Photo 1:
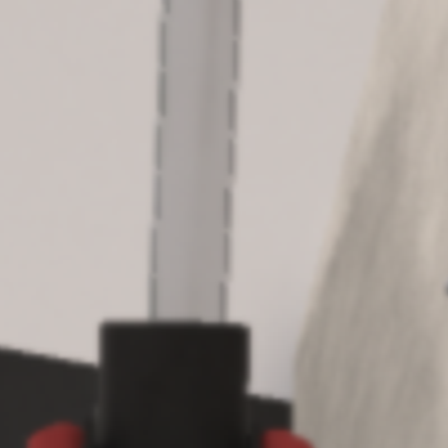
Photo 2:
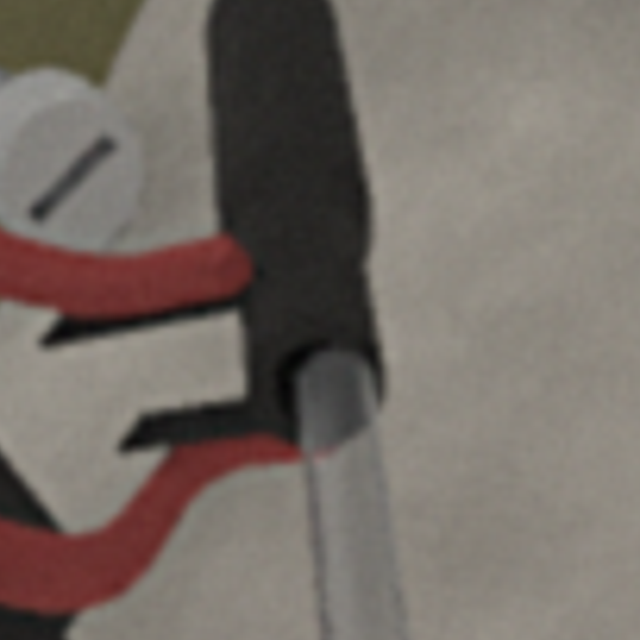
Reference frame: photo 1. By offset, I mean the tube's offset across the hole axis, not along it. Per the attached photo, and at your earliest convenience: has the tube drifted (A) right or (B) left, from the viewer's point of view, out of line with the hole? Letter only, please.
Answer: A
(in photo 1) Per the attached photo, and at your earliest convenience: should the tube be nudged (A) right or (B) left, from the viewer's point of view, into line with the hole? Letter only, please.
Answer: B
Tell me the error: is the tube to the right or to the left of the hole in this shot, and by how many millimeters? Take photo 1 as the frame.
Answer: To the right, 1 millimeter
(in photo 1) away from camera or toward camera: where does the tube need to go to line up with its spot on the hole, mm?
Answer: toward camera, 2 mm
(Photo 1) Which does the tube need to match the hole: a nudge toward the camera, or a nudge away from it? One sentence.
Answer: It needs a nudge toward the camera.
